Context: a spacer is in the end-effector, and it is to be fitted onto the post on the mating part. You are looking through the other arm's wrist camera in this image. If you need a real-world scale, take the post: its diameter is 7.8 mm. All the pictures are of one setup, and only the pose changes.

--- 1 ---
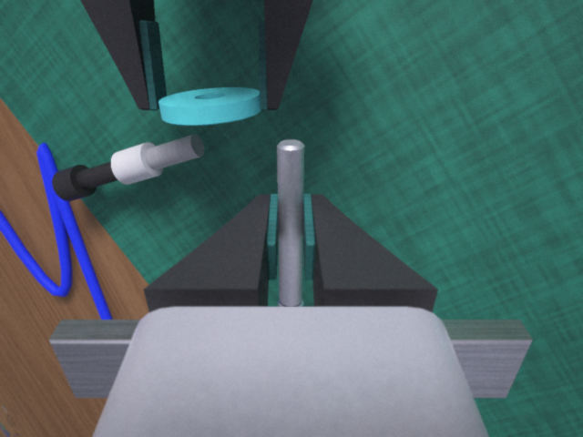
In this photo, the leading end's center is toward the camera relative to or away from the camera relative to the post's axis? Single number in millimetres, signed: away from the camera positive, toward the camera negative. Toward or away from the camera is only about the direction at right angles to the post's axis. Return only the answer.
25.6

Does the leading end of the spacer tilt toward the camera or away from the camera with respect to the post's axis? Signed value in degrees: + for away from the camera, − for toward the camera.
-2
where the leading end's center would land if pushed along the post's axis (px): [213, 120]
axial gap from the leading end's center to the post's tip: 2.5 mm

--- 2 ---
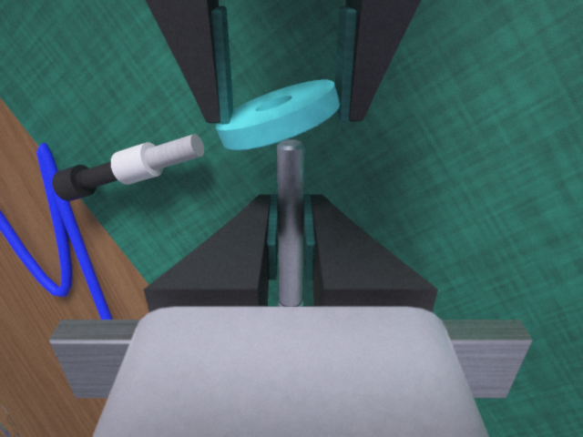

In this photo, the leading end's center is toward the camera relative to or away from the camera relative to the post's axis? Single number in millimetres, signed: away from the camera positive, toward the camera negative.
-5.0

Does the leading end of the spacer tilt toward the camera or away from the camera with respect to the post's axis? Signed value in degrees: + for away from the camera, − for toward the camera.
0
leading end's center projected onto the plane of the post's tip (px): [281, 148]
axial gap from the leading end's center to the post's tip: 7.1 mm

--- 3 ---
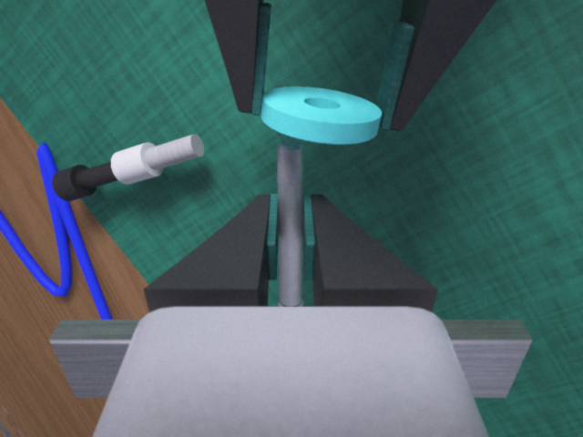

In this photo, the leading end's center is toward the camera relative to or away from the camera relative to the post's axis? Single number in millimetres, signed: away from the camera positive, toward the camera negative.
0.9

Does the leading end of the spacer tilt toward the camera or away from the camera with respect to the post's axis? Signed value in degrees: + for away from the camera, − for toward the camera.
3
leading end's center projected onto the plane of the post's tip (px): [318, 142]
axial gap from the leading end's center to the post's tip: 5.6 mm

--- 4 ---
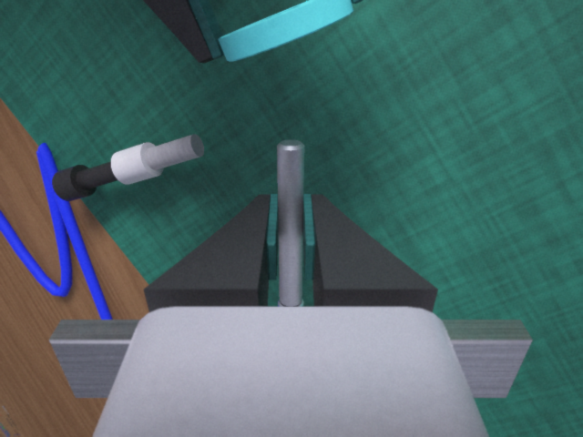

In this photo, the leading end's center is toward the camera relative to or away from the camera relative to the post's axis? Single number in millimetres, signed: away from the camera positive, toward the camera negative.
-3.7

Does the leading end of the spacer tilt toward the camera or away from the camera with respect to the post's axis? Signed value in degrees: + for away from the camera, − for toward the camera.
-1
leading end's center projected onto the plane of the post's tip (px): [289, 147]
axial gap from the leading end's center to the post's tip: 28.1 mm

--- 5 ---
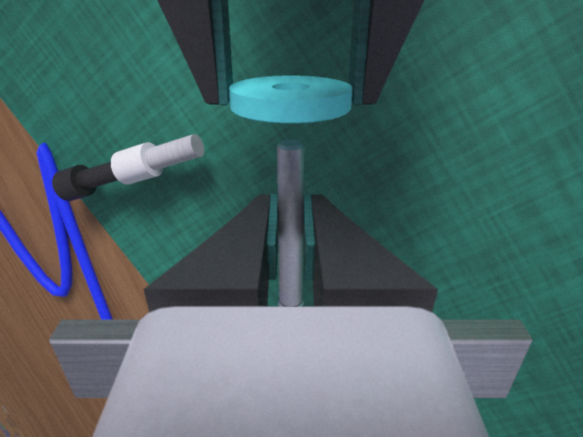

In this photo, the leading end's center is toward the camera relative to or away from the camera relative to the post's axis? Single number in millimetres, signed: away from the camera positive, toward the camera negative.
0.0

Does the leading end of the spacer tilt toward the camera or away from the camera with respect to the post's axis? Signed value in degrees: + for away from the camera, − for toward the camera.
0
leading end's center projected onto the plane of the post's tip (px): [290, 142]
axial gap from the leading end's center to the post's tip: 10.0 mm

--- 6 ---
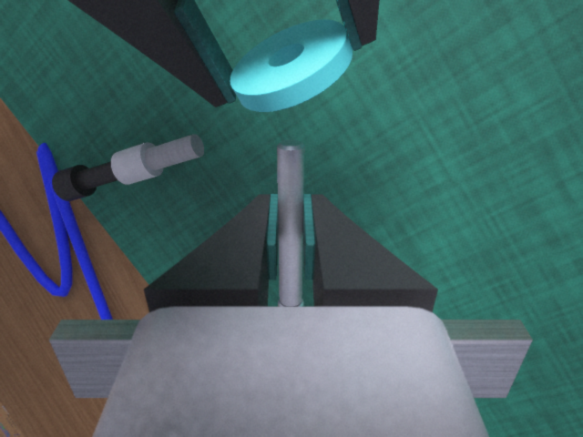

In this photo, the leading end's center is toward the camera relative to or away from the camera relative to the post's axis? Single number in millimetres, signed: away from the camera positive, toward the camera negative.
2.1

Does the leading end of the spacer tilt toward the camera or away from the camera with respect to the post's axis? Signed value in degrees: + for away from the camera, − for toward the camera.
19
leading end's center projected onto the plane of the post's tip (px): [293, 140]
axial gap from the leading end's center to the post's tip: 18.5 mm

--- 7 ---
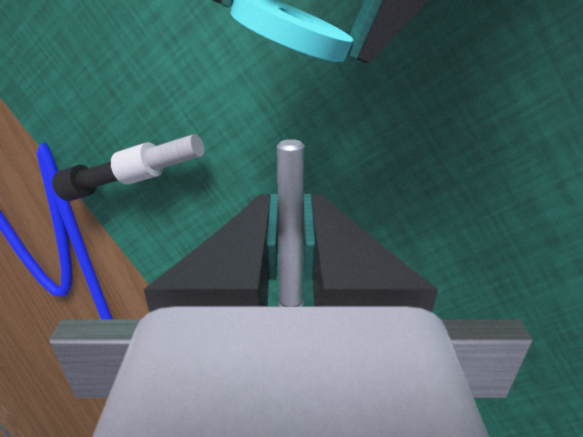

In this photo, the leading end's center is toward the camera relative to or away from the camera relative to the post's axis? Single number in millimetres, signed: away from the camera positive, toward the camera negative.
7.2

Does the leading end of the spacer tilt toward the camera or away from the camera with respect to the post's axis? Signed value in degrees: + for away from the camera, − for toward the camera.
4
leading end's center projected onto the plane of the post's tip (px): [289, 135]
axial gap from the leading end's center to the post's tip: 27.1 mm

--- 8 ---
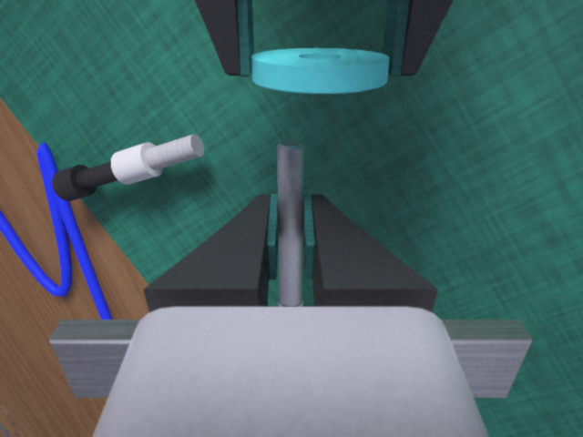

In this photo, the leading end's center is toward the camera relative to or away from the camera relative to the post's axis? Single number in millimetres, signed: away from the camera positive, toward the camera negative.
-8.4

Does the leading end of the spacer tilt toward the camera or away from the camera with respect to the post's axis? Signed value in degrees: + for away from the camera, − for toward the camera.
0
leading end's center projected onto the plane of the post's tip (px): [316, 153]
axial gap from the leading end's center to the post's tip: 18.7 mm
